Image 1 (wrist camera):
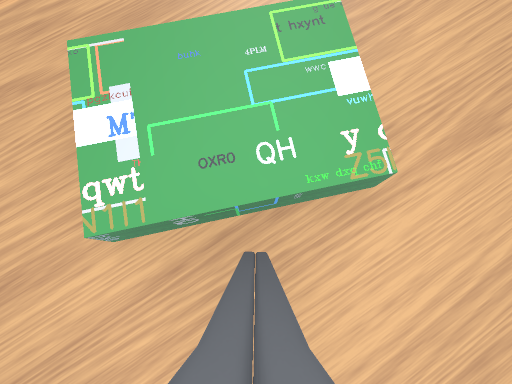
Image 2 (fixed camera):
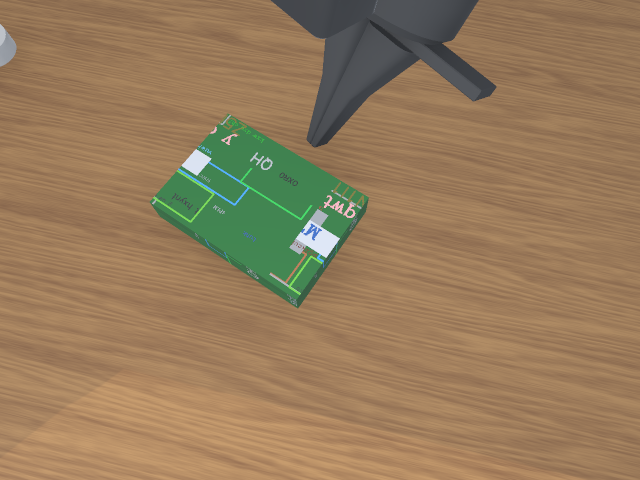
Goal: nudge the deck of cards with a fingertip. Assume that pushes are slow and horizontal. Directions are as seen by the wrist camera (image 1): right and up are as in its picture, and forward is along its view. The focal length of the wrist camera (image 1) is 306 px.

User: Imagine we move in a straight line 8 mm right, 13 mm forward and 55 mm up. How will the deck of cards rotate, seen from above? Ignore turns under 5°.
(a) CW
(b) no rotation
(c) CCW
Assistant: c

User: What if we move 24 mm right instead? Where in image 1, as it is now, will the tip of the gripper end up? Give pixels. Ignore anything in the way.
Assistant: [328, 266]
